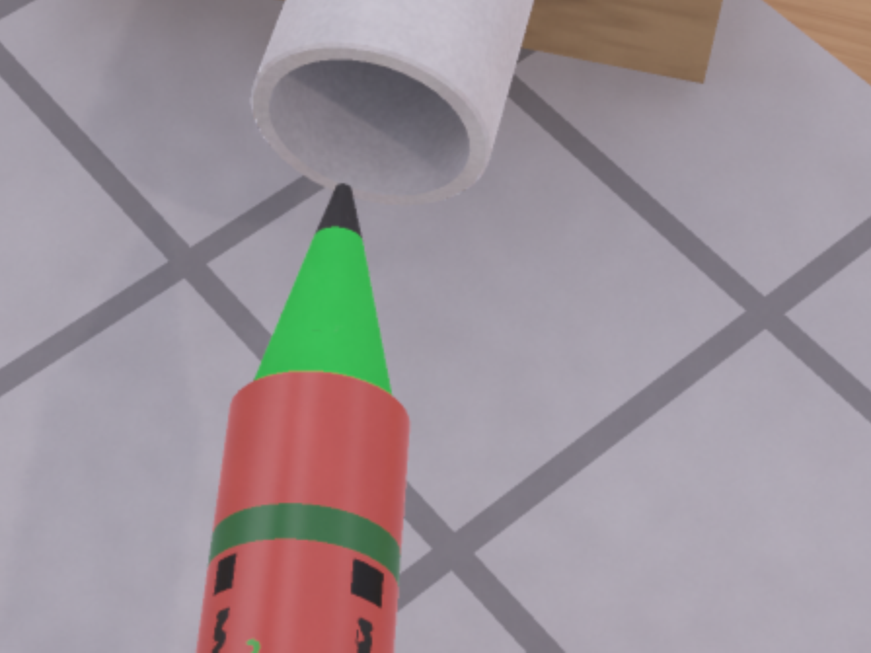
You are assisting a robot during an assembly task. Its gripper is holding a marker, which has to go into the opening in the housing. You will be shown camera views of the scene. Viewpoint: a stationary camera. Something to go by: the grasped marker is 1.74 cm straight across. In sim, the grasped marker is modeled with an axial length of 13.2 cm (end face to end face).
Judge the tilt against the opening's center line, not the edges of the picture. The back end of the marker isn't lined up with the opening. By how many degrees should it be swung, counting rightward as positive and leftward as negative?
-10.0°
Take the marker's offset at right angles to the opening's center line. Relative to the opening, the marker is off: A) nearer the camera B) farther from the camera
A
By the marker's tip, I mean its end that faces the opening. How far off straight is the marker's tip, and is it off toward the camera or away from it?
2.3°, away from the camera
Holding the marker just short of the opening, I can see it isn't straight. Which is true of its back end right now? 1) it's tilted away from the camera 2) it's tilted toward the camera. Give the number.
2
